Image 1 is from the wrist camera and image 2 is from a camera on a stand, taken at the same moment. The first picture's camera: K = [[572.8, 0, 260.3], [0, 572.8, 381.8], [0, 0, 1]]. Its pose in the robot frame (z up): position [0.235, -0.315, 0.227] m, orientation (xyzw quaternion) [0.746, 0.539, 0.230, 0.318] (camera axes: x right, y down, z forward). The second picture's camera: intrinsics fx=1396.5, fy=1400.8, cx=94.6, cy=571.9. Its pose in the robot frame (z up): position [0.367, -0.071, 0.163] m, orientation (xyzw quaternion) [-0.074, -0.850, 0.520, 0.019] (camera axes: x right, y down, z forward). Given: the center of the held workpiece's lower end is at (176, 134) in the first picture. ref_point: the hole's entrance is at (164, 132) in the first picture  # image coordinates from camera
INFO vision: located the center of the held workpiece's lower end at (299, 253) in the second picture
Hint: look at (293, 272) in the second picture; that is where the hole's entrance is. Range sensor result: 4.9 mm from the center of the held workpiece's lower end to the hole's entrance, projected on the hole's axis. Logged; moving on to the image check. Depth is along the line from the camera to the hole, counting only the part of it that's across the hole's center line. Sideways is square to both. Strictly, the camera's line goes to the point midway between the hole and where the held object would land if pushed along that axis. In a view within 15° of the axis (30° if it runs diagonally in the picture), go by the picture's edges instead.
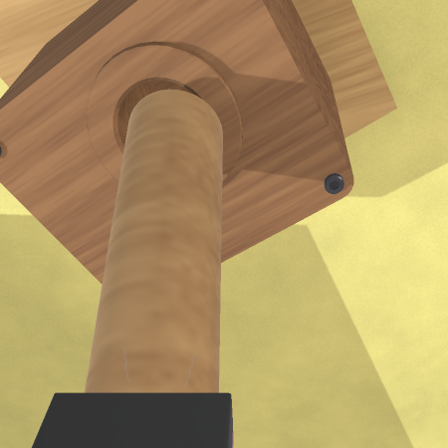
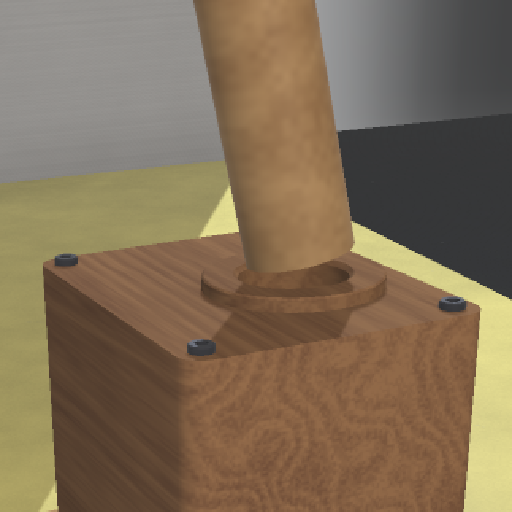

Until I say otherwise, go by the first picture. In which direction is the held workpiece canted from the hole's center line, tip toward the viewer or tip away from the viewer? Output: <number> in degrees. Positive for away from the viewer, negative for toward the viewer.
-10

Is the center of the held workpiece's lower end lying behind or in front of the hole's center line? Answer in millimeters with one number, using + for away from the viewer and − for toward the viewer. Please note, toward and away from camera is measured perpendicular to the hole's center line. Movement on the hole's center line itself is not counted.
-2.6

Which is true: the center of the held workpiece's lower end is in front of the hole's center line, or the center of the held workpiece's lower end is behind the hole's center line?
In front

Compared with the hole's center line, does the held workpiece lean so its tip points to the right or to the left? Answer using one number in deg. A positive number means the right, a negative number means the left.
-5

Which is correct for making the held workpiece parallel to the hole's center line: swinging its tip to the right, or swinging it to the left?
Right

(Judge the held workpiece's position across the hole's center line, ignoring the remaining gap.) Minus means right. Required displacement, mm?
2.8 mm

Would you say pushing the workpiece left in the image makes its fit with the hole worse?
No
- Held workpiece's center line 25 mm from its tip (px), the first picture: (170, 203)
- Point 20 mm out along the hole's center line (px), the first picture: (154, 168)
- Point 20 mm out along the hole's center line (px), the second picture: (295, 176)
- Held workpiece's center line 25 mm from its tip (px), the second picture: (278, 133)
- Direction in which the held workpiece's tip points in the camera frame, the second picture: [0.24, 0.87, 0.44]
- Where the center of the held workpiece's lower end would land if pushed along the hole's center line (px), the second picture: (299, 276)
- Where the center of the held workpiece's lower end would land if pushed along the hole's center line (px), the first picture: (178, 126)
